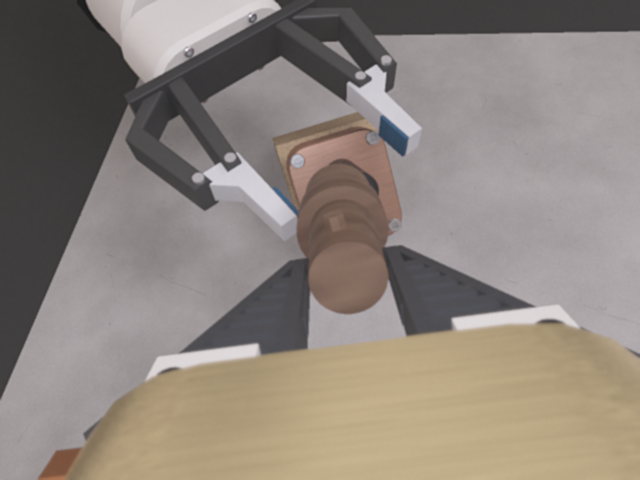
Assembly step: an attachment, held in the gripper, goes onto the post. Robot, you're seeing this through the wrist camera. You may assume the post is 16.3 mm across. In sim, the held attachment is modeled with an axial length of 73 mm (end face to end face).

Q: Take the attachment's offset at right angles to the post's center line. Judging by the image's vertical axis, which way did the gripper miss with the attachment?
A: Up
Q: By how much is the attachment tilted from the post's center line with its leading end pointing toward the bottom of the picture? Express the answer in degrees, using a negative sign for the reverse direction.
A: -4
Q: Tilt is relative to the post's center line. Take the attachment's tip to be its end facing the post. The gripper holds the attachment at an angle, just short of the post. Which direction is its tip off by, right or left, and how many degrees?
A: Right, 7 degrees
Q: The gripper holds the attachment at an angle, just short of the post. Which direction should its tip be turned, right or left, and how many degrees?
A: Left, 7 degrees
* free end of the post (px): [360, 193]
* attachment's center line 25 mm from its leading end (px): [340, 216]
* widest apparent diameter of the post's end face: 32 px
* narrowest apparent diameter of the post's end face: 30 px
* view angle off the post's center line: 16°
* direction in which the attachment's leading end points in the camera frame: [0.00, -0.35, 0.94]
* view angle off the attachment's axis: 16°
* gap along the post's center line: 7.8 mm
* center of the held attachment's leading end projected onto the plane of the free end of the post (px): [334, 192]
